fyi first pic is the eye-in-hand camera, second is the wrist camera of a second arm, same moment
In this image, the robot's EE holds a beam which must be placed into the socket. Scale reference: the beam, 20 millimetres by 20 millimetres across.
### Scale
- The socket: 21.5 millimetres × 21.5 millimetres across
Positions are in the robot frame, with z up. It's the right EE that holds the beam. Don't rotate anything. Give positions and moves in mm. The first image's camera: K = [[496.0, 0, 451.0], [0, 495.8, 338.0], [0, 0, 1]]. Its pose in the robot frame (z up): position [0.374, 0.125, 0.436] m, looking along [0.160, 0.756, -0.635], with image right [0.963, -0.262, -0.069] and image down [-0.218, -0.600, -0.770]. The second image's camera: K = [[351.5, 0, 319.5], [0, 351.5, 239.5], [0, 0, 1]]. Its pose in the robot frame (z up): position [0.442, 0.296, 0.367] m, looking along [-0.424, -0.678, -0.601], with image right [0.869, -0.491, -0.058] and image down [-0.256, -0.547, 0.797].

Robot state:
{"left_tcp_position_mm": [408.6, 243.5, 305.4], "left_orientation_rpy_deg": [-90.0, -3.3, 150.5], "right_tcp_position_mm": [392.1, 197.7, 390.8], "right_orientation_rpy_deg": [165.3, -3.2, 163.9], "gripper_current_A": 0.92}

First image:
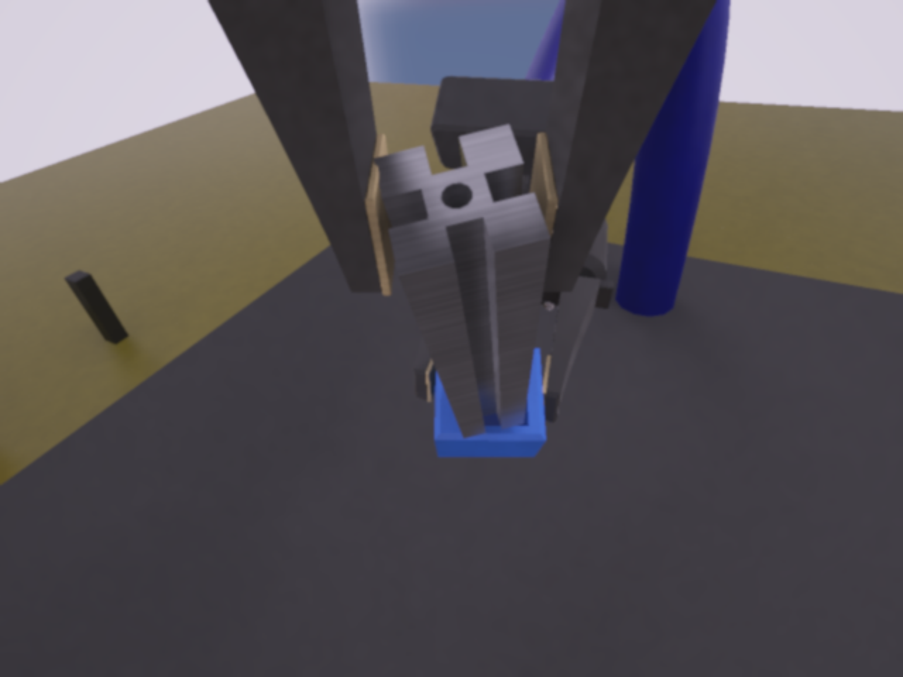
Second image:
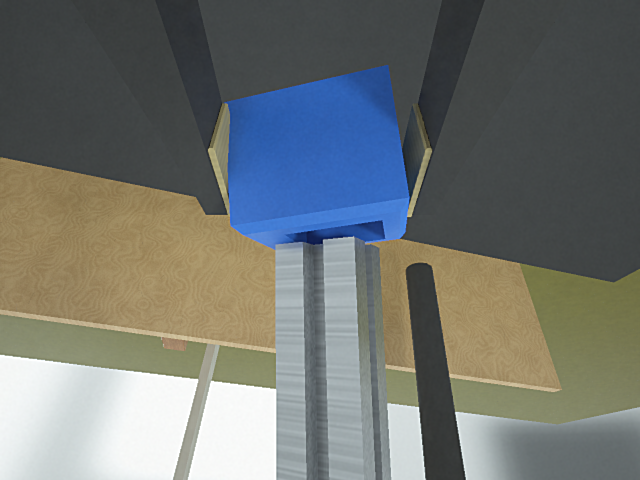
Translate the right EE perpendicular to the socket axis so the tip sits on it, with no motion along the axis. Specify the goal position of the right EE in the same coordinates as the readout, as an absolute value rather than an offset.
[396.0, 199.5, 392.0]
